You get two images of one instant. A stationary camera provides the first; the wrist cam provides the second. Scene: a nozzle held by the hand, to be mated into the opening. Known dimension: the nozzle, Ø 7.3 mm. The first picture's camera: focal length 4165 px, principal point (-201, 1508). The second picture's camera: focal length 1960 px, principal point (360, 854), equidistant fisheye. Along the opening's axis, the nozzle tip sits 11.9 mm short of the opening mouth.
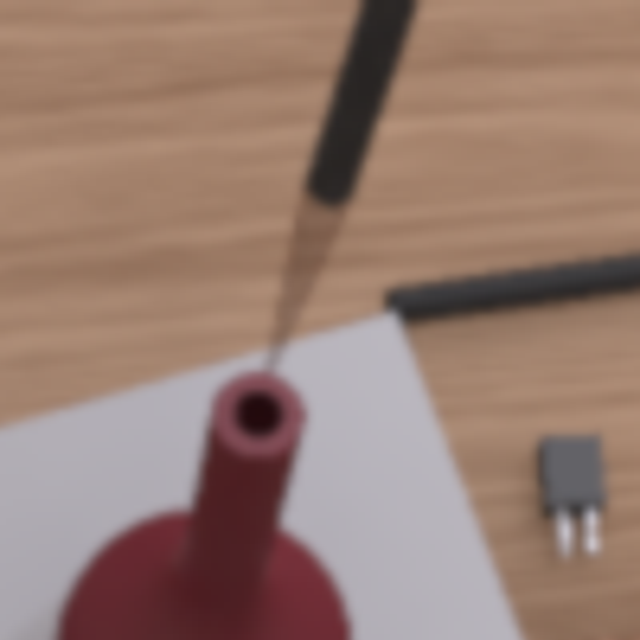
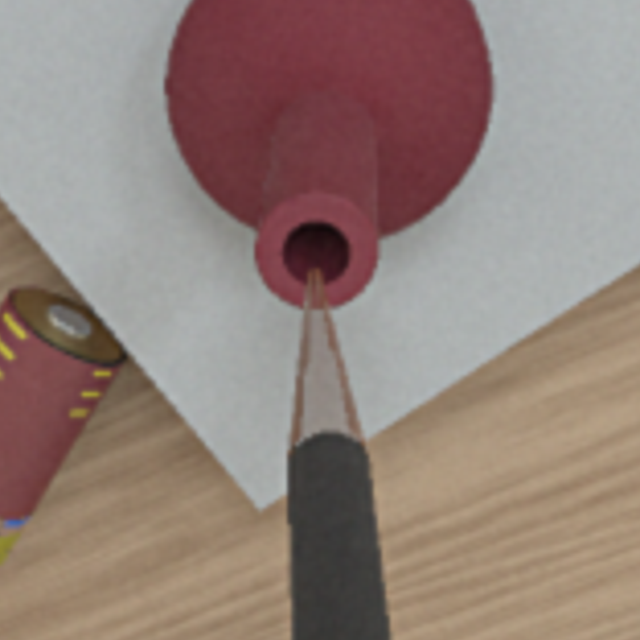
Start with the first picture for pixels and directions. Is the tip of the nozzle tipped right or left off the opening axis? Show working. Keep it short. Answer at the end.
Tip at (269, 369)
50 mm back along its center line: (325, 199)
If it were straight, that would be at (309, 194)
The difference has a component of 16.6 px right
At about 7.22 px/mm, that's 16.6 / 7.22 = 2.3 mm
Its tail end leans asin(2.3 / 50) = 3° that way, so its tip points left
Answer: Left

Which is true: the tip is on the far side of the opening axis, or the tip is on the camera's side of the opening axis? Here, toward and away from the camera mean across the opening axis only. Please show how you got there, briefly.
The first picture: tip at (269, 369), opening at (258, 413)
The second picture: tip at (314, 274), opening at (316, 253)
Let g be the gap along the axis, d the offset away from the first picture's camera, and s the offset to the right in the first picture
s ≈ 0.1 mm
In the first picture it looks 6.7 mm out along the axis: 0.47 g + 0.88 d = 6.7
In the second picture it looks 2.4 mm out along the axis: 0.3 g - 0.94 d - 0.15 s = 2.4
Solving: g = 11.9 mm, d = 1.2 mm
Answer: Far side

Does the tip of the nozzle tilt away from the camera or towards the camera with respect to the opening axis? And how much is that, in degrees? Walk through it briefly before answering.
If it were straight, the nozzle would be seen about 29° from end-on
It's seen about 28° from end-on
Its tail end leans 29 - 28 = 1° towards the camera, so its tip points away from the camera
Answer: Away, 1°
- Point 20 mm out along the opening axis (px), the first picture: (273, 350)
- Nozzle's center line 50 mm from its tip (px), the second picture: (327, 450)
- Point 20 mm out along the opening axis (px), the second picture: (312, 308)
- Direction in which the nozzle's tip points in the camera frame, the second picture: [-0.04, -0.57, 0.82]
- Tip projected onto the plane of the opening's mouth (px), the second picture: (316, 243)
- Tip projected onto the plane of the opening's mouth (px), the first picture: (260, 406)
